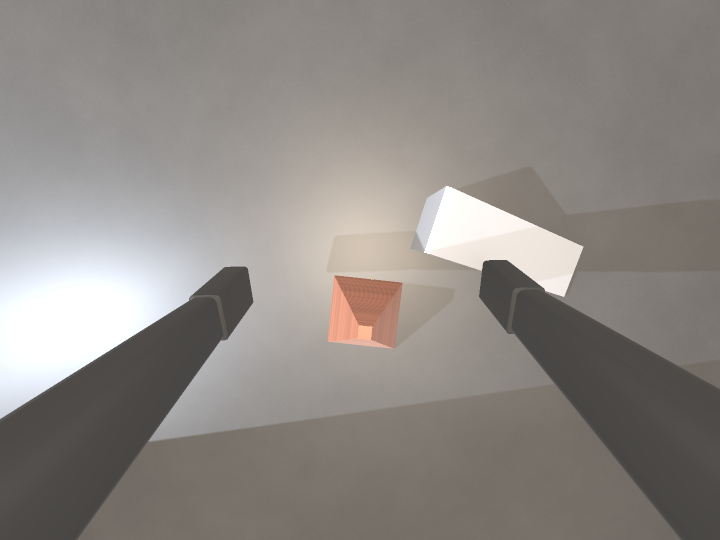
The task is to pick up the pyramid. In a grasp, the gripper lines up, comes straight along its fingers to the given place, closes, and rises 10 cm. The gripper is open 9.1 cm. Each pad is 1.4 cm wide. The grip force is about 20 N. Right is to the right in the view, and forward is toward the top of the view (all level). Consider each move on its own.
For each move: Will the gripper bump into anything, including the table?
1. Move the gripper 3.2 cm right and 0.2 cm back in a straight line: No.
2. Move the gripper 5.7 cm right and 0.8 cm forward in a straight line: No.
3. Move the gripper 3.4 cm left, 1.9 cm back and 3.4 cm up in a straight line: No.
